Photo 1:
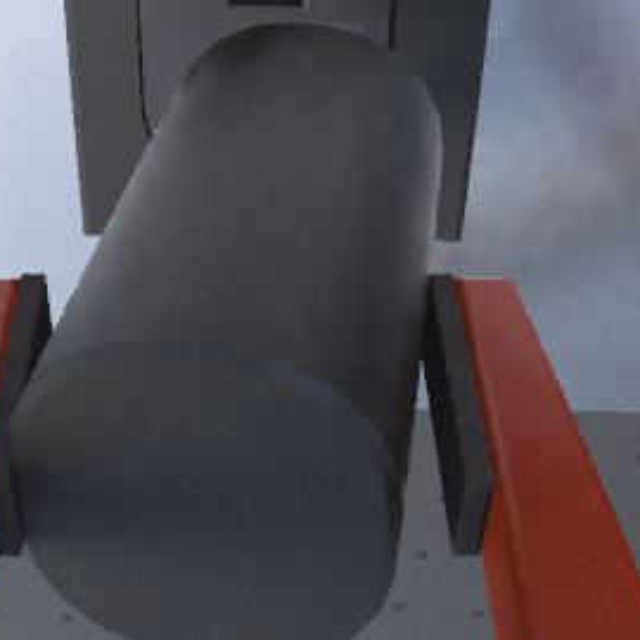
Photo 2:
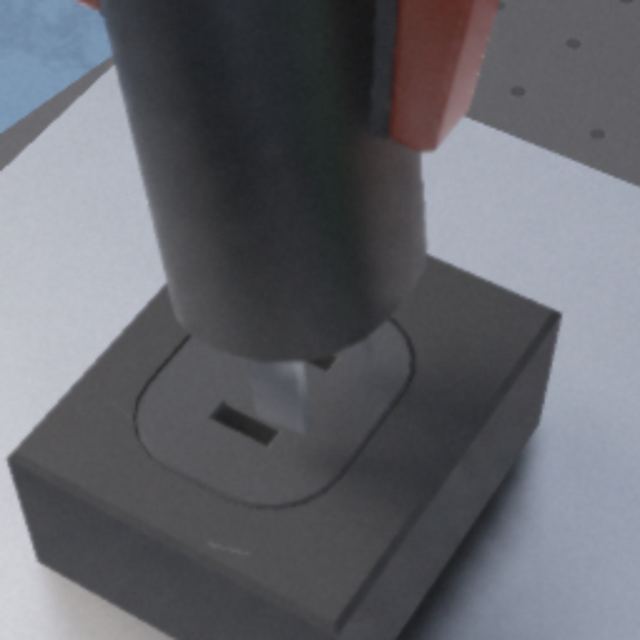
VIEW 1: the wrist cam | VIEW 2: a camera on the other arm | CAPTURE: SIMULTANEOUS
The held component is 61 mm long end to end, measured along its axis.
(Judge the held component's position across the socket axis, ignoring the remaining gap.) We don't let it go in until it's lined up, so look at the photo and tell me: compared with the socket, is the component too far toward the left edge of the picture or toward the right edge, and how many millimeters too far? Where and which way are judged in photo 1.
Toward the right edge, 6.0 mm
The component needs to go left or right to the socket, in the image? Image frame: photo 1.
Left
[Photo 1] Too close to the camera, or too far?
Too far.
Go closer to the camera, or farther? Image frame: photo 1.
Closer.
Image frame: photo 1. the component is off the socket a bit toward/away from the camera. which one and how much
away, 1.4 mm
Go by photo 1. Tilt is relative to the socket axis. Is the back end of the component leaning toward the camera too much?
Yes
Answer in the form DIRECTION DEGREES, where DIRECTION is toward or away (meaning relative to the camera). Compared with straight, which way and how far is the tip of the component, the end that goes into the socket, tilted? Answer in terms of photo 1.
away 4
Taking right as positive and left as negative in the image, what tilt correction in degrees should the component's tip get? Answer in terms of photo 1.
-9°
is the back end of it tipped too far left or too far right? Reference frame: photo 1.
left
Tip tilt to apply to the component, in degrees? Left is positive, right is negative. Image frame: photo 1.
+9°
